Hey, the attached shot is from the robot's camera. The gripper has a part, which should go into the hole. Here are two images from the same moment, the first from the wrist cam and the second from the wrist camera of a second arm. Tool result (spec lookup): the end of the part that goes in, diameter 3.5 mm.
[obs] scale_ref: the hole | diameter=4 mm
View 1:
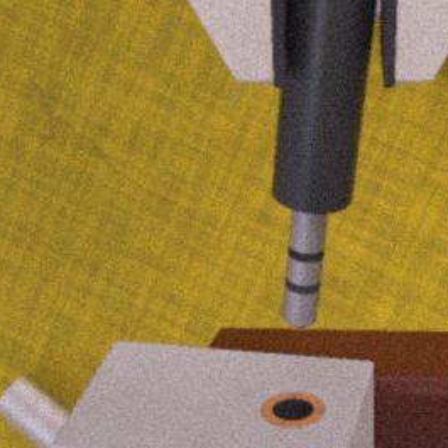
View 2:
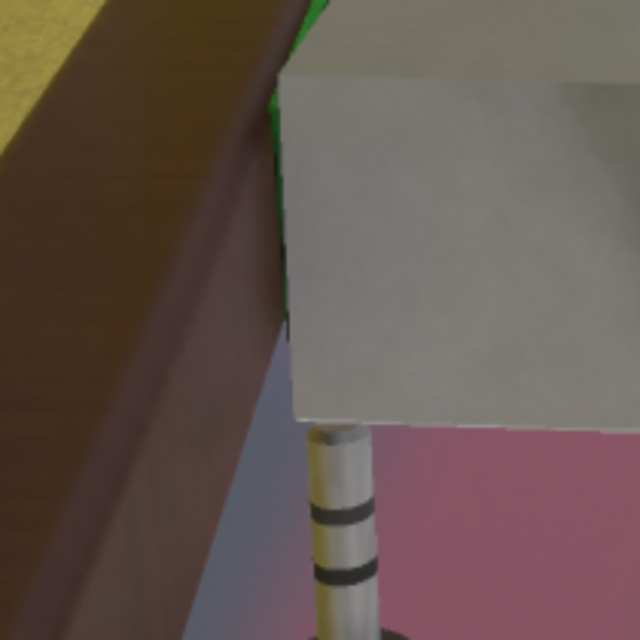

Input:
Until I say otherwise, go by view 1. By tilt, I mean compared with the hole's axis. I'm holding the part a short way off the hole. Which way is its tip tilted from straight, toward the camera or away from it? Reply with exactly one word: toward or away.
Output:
away
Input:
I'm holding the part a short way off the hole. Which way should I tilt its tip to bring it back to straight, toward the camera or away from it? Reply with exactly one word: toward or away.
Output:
toward
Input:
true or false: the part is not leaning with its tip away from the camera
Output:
false
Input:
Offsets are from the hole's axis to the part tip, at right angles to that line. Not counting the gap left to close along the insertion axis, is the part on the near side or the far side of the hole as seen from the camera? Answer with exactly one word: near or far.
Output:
far
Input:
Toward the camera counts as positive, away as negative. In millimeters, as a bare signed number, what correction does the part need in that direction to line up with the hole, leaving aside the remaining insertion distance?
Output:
9.7
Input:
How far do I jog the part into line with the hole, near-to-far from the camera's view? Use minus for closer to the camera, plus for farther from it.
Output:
-9.7 mm
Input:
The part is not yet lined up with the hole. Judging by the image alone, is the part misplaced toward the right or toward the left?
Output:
Toward the right
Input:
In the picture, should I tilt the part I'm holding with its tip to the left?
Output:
No
